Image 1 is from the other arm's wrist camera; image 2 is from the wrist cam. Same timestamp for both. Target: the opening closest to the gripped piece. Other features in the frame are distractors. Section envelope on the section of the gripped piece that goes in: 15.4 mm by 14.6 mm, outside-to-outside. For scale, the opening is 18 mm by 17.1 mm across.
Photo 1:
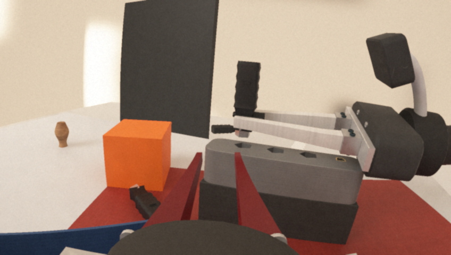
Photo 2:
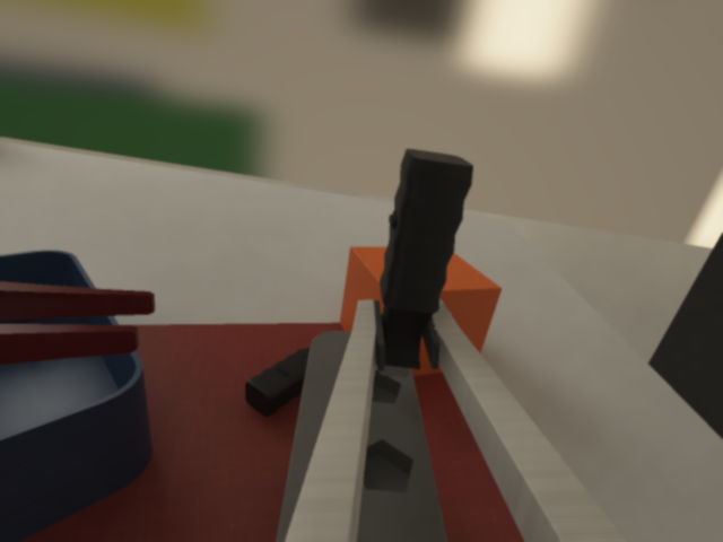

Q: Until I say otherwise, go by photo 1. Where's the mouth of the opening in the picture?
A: x=243, y=145
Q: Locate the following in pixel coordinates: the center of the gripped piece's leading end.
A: x=242, y=135
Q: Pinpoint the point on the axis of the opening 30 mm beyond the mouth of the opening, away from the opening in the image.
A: x=246, y=115
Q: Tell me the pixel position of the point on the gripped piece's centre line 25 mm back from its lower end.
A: x=245, y=111
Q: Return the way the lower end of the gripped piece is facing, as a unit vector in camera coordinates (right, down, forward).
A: [-0.08, 0.97, 0.25]
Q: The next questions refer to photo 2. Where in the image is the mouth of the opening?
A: x=378, y=386
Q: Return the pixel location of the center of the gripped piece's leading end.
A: x=392, y=364
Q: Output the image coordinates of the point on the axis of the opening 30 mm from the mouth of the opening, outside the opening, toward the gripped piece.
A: x=392, y=316
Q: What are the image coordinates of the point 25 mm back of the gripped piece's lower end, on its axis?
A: x=405, y=304
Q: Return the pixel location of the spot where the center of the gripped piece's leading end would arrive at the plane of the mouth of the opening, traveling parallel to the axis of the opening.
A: x=388, y=383
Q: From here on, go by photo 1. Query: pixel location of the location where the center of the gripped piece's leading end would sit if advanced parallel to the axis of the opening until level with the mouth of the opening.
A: x=241, y=144
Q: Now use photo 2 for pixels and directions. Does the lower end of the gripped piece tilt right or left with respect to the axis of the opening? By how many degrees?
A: 0.0 degrees
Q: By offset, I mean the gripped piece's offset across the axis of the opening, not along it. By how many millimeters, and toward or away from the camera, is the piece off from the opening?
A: 3 mm away from the camera.
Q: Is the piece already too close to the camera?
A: No
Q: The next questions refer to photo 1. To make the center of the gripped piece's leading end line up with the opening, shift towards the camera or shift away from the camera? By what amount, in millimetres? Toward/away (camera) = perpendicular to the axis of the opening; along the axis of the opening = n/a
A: Towards, 4 mm
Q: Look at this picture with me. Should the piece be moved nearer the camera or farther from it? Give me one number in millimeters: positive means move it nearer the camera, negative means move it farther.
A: +4 mm
